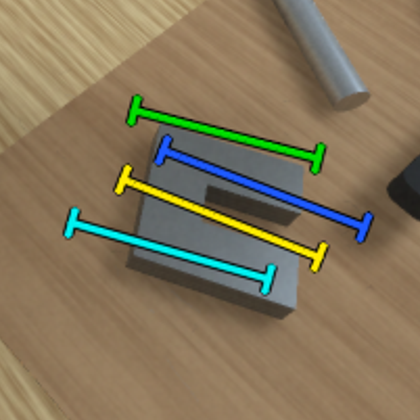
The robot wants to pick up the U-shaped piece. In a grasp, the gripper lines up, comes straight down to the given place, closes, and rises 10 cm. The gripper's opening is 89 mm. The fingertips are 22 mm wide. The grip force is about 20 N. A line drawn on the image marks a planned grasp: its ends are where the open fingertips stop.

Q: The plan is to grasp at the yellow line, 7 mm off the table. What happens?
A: It's held firmly, and lifts cleanly.
